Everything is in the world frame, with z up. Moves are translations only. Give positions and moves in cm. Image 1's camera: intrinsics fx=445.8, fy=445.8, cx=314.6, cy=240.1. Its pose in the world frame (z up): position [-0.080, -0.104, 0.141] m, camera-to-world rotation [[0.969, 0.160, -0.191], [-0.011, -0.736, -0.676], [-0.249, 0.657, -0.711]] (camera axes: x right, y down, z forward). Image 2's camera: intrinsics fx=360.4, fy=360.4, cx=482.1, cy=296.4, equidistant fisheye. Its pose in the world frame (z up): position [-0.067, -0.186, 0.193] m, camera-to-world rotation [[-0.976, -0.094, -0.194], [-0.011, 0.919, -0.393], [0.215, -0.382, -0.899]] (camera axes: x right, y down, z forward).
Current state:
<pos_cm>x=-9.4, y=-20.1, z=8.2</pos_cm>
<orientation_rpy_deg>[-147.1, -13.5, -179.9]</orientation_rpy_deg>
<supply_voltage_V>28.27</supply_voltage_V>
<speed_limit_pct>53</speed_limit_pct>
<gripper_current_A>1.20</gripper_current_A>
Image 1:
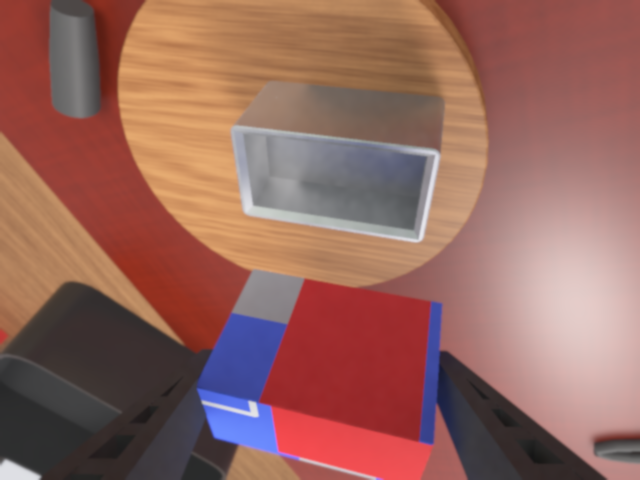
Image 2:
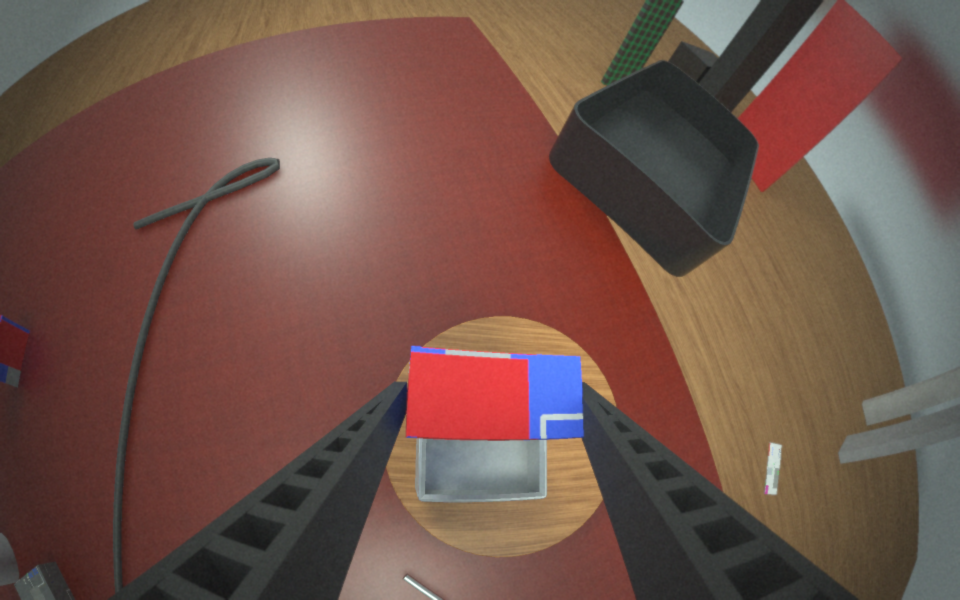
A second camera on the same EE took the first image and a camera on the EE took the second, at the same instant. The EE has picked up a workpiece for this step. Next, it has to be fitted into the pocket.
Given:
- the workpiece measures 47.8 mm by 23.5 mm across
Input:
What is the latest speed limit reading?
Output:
53%
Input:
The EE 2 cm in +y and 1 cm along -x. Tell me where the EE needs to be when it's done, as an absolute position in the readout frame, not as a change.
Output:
x=-10.4, y=-18.1, z=8.2
